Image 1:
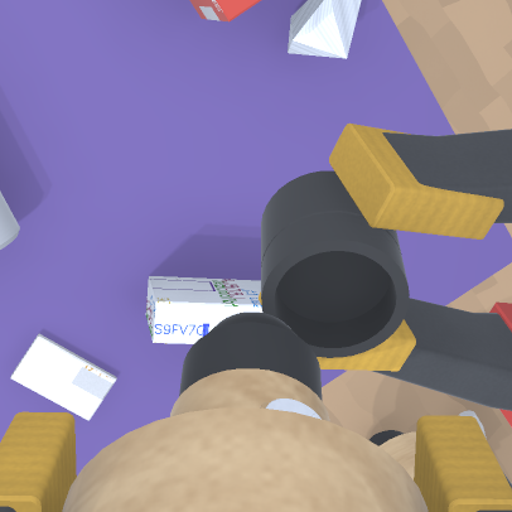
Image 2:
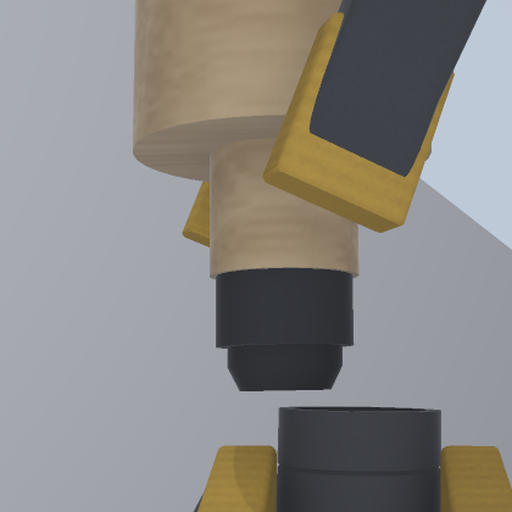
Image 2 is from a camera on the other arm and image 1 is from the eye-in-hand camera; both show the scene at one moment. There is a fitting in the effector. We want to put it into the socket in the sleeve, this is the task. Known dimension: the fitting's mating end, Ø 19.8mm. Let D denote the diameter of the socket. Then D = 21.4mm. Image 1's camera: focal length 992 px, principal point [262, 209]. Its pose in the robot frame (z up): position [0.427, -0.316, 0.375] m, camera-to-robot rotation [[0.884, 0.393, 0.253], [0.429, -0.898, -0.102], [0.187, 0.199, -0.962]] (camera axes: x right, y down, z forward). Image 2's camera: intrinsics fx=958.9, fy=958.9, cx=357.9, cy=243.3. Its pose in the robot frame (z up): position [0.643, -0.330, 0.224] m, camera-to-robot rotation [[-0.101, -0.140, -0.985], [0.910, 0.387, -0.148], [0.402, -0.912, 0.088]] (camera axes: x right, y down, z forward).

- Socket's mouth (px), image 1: [335, 301]
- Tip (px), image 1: [252, 346]
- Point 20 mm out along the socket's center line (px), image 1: [343, 378]
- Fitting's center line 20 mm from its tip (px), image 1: [249, 429]
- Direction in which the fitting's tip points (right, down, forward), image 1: [0.01, -0.56, 0.83]
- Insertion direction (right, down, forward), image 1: [-0.01, -0.53, 0.85]
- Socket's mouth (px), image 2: [360, 409]
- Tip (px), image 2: [285, 390]
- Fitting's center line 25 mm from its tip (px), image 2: [284, 245]
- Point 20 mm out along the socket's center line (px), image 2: [361, 284]
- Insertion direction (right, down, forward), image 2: [-0.02, 0.99, -0.14]
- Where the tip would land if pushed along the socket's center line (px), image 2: [285, 405]
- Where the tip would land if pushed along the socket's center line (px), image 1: [252, 336]

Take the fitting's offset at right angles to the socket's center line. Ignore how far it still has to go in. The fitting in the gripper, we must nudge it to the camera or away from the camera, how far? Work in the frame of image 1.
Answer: To the camera, 7 mm.

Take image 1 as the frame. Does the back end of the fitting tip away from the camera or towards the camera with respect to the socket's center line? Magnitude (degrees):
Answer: 2 deg away

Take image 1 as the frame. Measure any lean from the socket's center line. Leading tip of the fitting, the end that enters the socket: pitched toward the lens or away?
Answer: Toward the lens

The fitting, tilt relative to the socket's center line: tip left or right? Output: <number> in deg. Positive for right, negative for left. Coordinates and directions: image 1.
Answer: +1

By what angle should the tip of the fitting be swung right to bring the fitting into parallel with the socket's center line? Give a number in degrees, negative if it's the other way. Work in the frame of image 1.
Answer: -1

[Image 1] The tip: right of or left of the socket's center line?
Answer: Left

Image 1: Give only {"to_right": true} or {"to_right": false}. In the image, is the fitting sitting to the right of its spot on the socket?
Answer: {"to_right": false}

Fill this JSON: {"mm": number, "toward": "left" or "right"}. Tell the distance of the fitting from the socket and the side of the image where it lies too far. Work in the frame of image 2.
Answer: {"mm": 12, "toward": "left"}

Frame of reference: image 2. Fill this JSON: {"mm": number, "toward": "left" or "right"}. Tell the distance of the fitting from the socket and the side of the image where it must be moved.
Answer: {"mm": 12, "toward": "right"}
